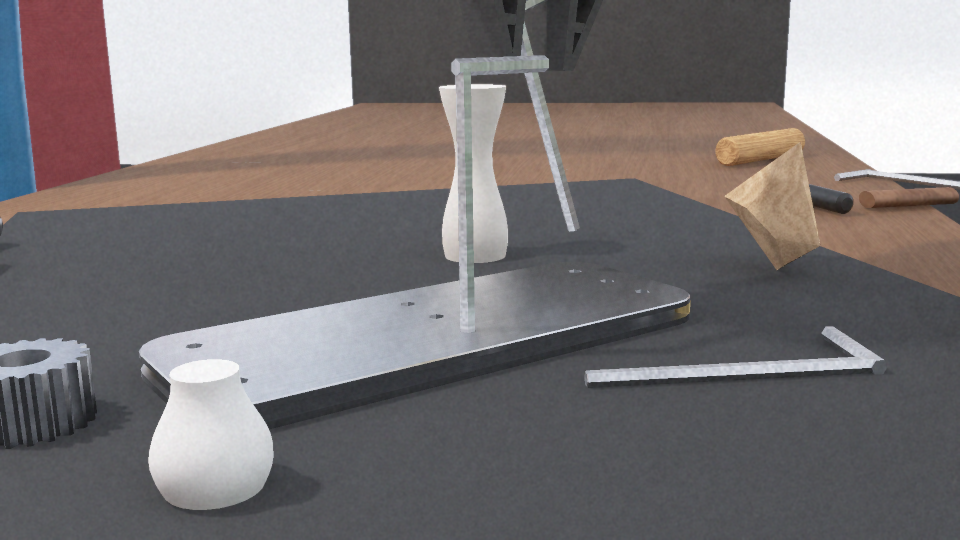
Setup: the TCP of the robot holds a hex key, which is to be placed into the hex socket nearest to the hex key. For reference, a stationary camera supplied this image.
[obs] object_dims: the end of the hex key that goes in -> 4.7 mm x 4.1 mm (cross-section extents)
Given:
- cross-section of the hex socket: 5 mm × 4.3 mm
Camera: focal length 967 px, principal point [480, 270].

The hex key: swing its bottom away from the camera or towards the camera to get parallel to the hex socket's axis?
towards
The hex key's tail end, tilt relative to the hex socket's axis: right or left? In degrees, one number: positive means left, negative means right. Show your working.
Bottom at [573, 228]
50 mm back along its center line: [538, 99]
If it were straight, that would be at [575, 85]
The difference has a component of 36.0 px left
At about 2.97 px/mm, that's 36.0 / 2.97 = 12.1 mm
Its tail end leans asin(12.1 / 50) = 14° that way, so its bottom points right
=> 14
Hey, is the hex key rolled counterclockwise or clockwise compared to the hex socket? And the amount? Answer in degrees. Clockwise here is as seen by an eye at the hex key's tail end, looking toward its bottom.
Hard to tell from this view: probably between 27° clockwise and 8° counterclockwise. I'd look again from closer, or from another side.
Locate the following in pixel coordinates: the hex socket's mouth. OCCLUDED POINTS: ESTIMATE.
[575, 271]
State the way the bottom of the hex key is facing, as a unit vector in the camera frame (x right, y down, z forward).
[0.28, 0.84, 0.46]
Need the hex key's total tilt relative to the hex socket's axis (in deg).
21°
